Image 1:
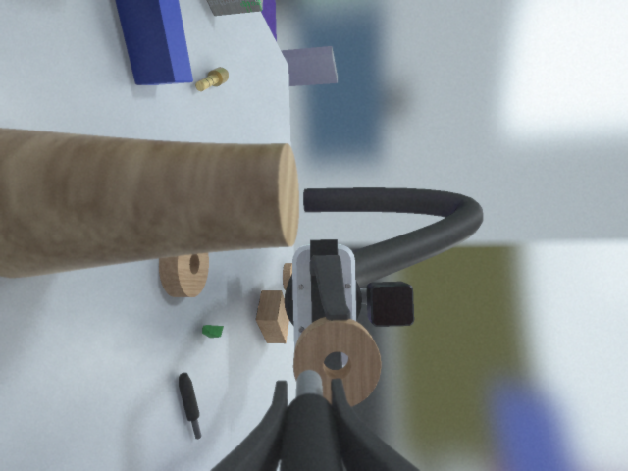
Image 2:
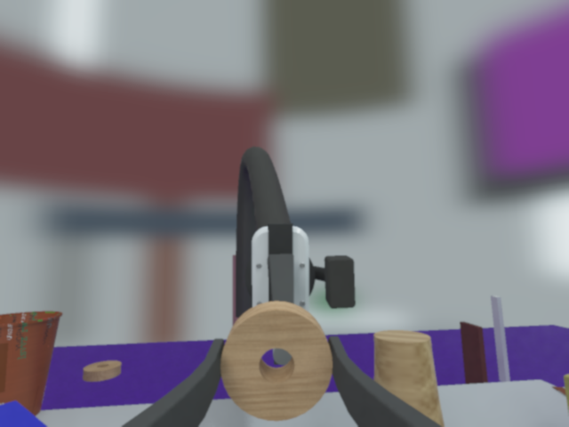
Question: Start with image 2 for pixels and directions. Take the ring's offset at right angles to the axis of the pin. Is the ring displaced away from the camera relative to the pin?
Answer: No

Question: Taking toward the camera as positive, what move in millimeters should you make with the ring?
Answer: -13 mm

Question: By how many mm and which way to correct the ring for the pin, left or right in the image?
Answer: 3 mm right
